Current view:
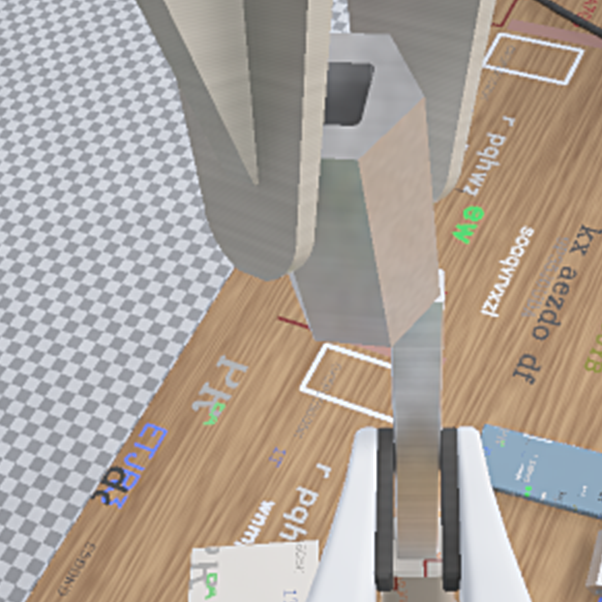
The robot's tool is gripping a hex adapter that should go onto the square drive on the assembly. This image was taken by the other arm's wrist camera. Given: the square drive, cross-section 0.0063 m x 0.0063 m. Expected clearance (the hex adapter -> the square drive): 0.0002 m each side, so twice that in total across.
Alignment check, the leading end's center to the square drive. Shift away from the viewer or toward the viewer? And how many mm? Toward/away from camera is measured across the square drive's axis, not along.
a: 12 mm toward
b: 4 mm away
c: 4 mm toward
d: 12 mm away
d
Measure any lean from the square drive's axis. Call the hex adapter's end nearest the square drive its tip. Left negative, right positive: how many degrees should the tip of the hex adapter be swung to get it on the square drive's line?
-5°
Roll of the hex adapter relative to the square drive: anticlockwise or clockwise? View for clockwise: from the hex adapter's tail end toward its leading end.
clockwise
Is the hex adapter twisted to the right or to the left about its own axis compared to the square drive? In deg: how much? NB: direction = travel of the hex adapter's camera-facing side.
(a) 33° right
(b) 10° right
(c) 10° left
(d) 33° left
c
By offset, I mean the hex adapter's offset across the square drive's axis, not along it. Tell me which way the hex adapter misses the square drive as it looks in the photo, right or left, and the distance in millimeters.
Left, 6 millimeters
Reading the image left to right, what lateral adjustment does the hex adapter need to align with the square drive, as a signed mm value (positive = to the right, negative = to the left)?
+6 mm
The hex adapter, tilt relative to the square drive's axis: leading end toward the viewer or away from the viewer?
away
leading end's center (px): (365, 291)
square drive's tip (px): (416, 285)
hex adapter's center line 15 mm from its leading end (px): (343, 181)
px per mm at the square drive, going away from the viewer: 5.1
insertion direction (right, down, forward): [0.02, 0.66, 0.75]
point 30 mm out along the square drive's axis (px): (415, 11)
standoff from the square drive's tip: 8 mm
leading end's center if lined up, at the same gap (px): (416, 226)
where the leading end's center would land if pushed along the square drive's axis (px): (368, 350)
